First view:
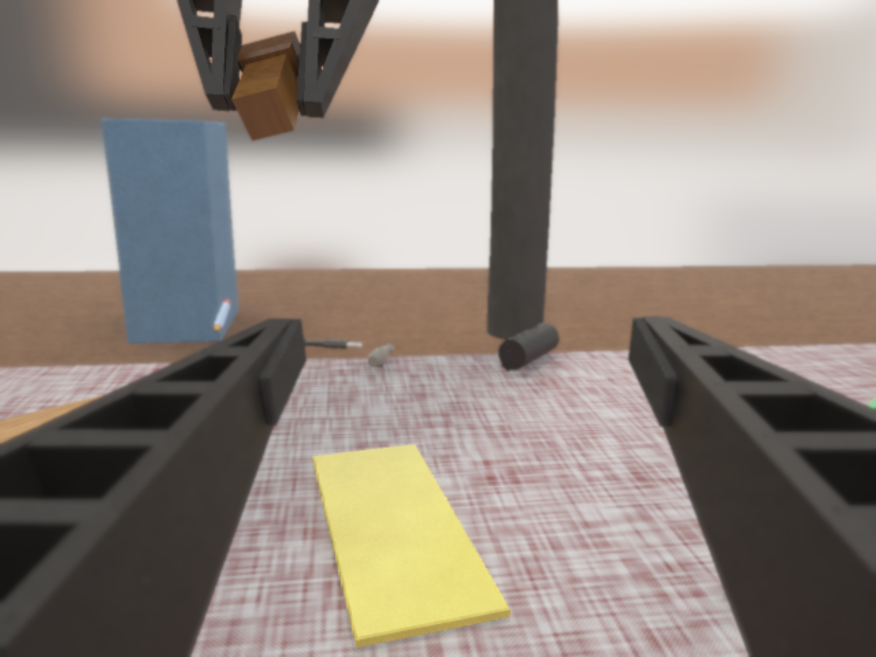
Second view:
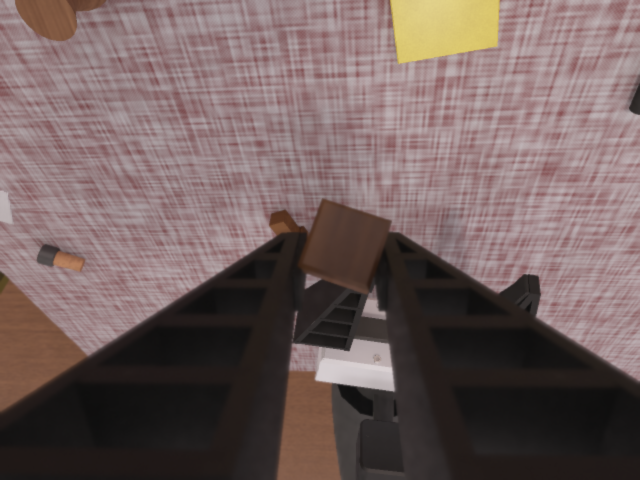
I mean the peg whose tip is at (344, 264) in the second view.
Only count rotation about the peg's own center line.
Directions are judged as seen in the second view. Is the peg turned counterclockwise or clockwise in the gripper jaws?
clockwise
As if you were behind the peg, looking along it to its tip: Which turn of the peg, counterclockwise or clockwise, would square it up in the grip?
counterclockwise
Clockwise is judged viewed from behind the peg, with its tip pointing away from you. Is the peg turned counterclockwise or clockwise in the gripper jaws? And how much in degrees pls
clockwise, 19 degrees
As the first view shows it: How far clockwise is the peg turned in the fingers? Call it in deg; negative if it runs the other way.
-19
